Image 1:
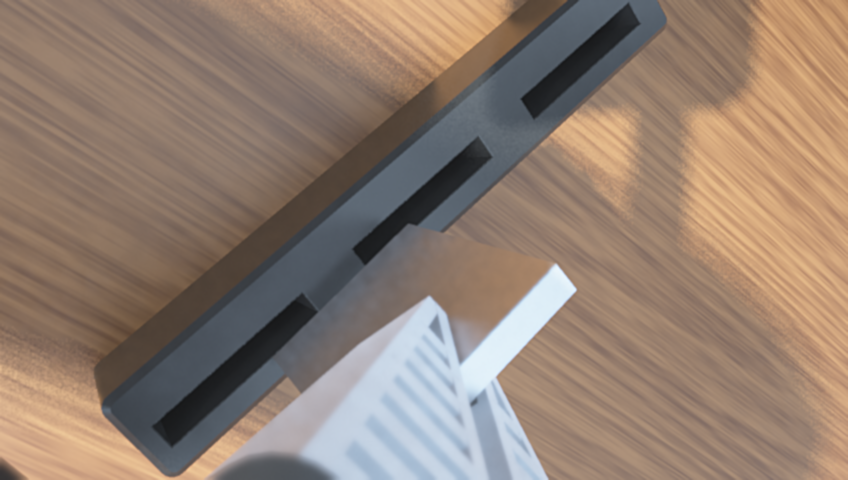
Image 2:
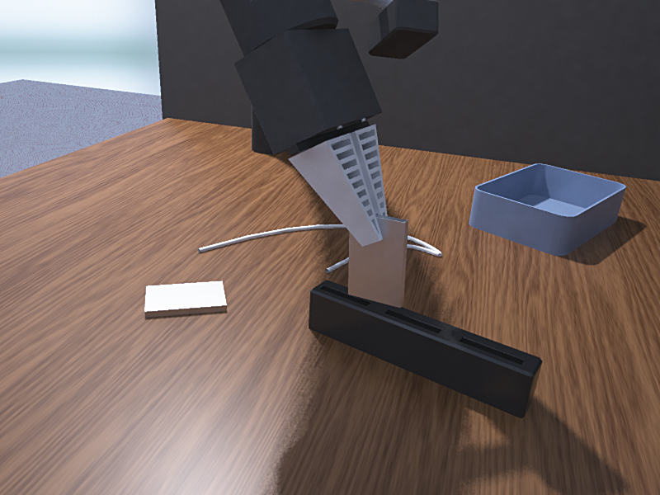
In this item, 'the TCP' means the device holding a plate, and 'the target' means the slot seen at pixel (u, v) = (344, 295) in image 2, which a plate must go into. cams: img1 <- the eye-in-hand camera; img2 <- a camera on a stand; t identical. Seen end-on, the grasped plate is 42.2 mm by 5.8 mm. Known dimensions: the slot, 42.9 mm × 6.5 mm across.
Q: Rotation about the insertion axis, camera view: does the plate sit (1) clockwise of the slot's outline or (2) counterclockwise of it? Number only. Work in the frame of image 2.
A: 2
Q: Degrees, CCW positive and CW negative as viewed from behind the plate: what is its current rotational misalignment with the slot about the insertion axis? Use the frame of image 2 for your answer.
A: 4°
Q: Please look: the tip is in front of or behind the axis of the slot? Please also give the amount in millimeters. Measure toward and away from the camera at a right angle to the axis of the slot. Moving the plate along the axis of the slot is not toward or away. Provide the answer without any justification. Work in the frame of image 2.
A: In front, 16 mm
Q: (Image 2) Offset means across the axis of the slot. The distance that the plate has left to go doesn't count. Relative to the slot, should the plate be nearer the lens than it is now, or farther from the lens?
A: Farther
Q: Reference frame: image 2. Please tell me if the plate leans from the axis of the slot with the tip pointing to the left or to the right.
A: Right
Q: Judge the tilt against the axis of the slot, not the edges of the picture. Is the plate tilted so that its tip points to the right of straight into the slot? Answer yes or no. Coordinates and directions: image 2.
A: yes
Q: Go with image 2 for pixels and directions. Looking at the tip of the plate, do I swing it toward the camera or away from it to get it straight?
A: Away
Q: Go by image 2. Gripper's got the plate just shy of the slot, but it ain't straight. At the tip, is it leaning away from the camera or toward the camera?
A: Toward
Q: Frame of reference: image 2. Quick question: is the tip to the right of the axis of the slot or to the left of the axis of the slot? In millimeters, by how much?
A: Right, 23 mm
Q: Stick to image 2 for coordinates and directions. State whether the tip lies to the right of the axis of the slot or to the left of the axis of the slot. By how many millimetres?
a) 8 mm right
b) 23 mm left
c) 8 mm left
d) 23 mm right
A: d
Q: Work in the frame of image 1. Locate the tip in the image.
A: [350, 297]
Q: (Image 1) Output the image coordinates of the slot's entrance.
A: [239, 367]
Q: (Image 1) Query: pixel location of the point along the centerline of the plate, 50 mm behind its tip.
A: [435, 351]
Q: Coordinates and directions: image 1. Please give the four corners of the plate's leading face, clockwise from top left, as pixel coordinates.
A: [272, 357], [408, 223], [423, 241], [290, 374]
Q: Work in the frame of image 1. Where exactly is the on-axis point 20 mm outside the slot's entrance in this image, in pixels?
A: [260, 389]
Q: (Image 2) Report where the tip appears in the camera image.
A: [375, 299]
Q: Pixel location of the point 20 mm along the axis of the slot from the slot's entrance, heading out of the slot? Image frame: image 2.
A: [346, 272]
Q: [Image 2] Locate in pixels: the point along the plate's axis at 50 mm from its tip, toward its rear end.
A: [377, 236]
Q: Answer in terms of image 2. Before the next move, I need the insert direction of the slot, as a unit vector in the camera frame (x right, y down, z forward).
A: [-0.06, 0.91, 0.42]
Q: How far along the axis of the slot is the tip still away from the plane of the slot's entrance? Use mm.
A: 8 mm
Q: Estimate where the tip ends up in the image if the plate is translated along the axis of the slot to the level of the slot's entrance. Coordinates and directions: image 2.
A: [374, 308]
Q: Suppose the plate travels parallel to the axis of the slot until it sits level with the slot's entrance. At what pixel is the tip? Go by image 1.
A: [338, 293]
